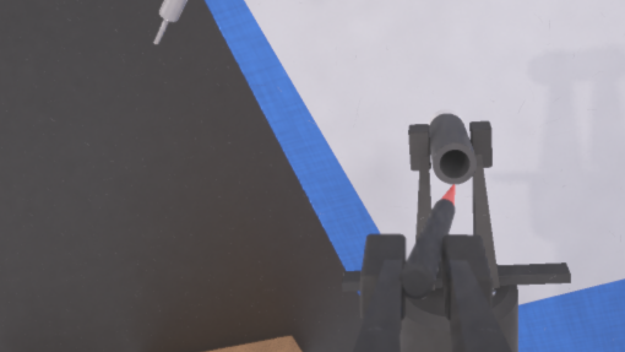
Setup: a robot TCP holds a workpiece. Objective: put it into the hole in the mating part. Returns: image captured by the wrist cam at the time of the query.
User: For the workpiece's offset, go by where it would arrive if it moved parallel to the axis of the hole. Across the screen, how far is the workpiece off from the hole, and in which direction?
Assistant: 2.4 mm to the left
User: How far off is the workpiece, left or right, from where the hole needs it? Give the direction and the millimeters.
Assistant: 2.4 mm left
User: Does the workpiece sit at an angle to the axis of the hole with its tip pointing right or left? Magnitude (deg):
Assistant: right, 5°
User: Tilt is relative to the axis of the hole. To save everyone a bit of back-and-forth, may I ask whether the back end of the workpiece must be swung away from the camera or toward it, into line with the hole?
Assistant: Away
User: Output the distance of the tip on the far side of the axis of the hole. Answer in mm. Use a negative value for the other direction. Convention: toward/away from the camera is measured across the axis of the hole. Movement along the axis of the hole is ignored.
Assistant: +6.2
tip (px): [453, 185]
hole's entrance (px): [454, 164]
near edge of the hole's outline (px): [451, 149]
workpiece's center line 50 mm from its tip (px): [444, 208]
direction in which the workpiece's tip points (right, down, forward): [0.13, -0.02, 0.99]
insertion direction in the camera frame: [-0.01, -0.23, 0.97]
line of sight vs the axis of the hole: 19°
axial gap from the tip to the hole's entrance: 8.9 mm
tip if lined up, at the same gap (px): [456, 171]
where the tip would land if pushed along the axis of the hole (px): [452, 178]
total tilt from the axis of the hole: 14°
